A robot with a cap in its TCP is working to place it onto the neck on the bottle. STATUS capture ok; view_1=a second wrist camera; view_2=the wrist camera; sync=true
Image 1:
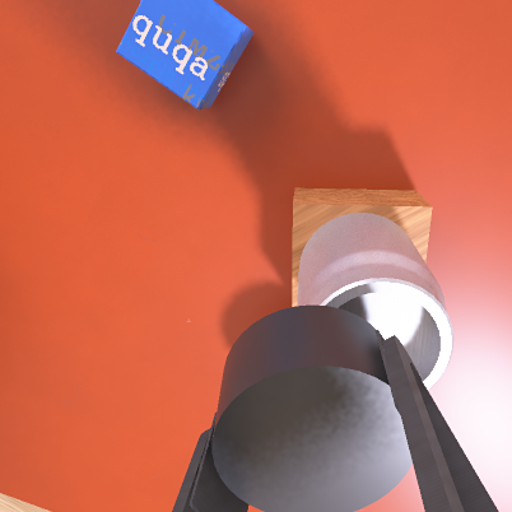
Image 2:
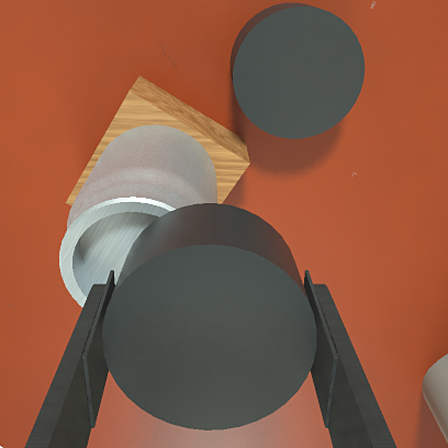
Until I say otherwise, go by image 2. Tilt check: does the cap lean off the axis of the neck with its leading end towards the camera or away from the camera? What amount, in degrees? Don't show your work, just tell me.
5.4° away

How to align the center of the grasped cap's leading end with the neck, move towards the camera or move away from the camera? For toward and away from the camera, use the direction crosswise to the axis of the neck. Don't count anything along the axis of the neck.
Towards

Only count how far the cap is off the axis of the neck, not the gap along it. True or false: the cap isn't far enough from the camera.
False
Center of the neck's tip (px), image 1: (378,349)
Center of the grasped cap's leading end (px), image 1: (309,378)
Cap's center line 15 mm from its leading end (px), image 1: (313,417)
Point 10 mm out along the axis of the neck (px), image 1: (383,368)
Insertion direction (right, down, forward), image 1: [0.00, -0.39, 0.92]
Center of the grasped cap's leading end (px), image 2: (210,285)
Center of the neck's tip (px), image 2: (135,268)
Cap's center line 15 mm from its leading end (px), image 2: (209,316)
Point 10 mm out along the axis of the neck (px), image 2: (130,290)
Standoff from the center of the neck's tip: 3 mm
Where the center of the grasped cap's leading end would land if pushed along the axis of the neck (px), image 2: (209,278)
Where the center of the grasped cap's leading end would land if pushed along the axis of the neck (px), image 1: (309,372)
